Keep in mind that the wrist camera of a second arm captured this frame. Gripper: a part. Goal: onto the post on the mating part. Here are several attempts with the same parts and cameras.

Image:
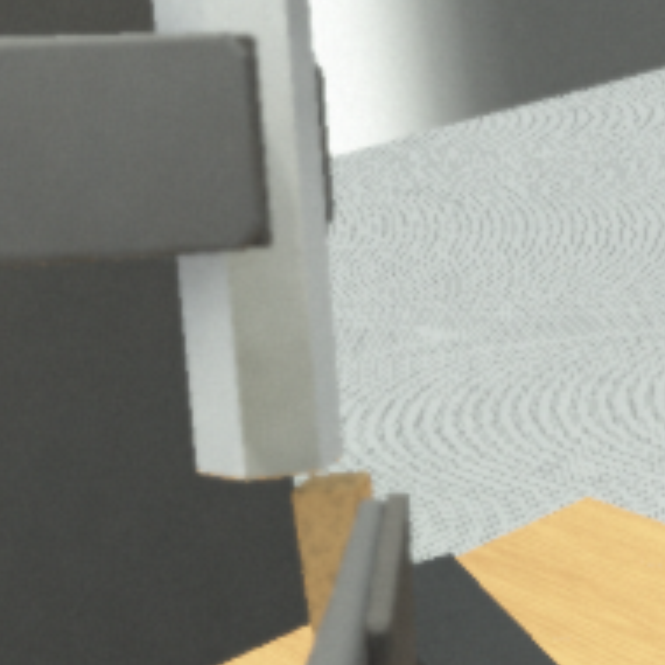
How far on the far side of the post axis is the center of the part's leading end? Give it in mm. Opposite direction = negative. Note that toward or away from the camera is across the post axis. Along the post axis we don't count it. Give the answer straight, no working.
-4.9
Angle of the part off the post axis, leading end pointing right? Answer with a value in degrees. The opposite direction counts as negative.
-3.8
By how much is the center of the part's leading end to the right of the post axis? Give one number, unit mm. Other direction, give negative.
-5.3
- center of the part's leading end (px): (271, 466)
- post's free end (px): (331, 479)
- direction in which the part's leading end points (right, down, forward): [0.04, 0.97, 0.22]

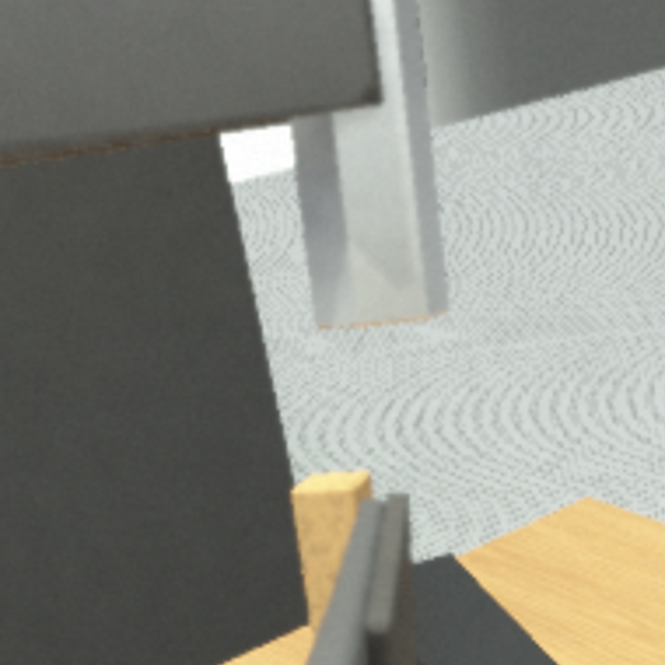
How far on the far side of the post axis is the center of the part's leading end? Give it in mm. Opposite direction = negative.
5.7
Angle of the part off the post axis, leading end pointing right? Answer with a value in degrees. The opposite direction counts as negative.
-0.7
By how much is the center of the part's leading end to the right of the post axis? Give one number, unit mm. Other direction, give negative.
7.2
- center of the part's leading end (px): (383, 320)
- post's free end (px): (331, 479)
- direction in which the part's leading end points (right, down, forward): [0.10, 0.98, 0.19]

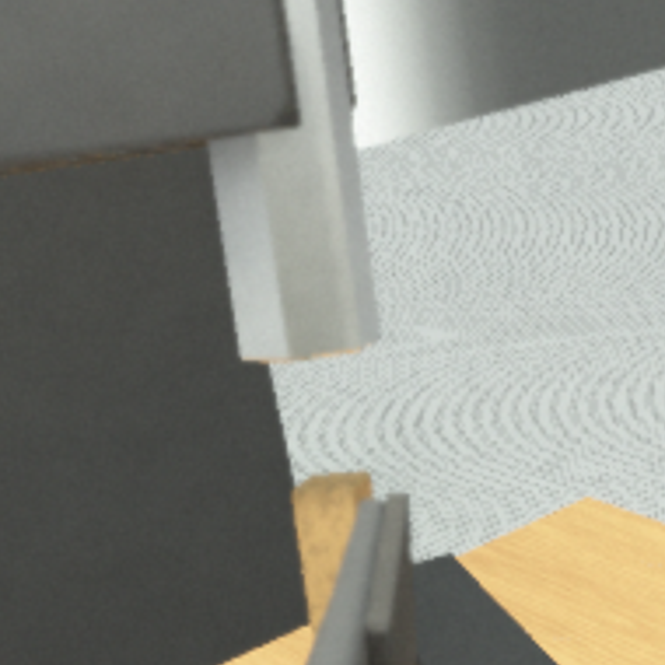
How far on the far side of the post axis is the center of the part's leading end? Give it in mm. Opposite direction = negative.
0.0
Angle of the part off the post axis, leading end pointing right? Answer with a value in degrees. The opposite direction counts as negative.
0.0
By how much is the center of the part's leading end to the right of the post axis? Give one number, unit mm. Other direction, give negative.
0.0
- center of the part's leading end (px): (312, 350)
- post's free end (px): (331, 479)
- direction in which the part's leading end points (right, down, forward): [0.11, 0.96, 0.25]

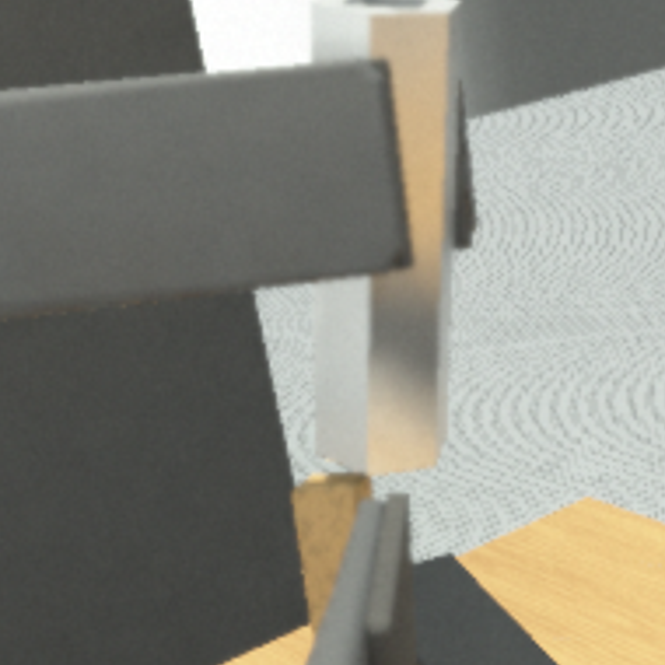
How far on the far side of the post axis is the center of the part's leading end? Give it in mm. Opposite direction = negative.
1.7
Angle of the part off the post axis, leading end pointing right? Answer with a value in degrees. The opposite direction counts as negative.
-7.0
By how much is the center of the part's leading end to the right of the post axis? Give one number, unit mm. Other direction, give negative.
5.4
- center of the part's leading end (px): (382, 447)
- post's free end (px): (331, 479)
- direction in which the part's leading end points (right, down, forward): [-0.05, 0.89, 0.46]

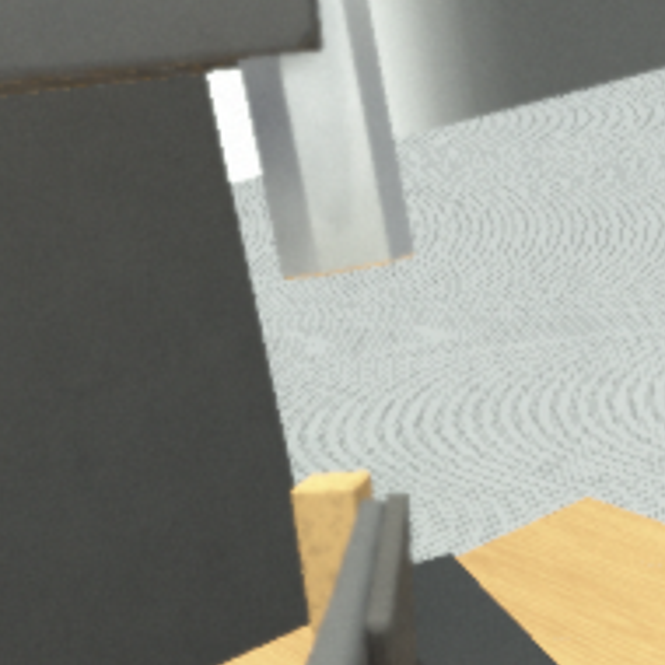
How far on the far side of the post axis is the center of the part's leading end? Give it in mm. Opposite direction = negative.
9.1
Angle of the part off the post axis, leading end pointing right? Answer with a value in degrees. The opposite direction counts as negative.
3.4
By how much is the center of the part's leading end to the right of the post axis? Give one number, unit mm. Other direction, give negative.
4.7
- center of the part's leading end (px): (349, 268)
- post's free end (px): (331, 479)
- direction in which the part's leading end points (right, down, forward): [0.17, 0.96, 0.22]

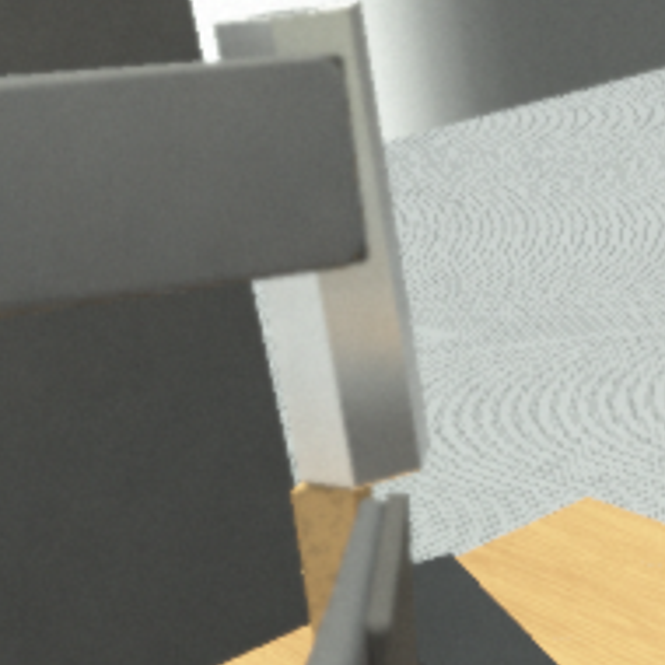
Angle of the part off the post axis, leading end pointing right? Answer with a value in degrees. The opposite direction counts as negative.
2.1
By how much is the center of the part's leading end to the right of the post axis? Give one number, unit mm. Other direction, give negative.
3.6
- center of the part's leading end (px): (367, 464)
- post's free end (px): (331, 479)
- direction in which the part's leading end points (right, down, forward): [0.12, 0.92, 0.38]
